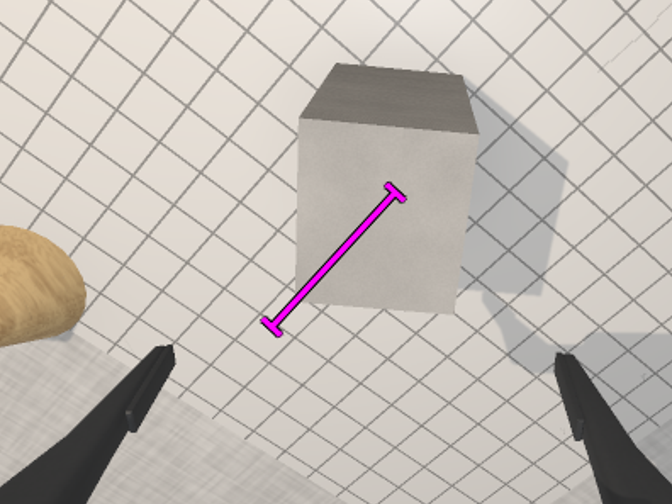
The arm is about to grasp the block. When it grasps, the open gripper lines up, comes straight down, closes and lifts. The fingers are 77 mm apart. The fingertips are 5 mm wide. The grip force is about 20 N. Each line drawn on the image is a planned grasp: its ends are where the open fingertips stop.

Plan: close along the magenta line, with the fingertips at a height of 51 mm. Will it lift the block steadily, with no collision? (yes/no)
no
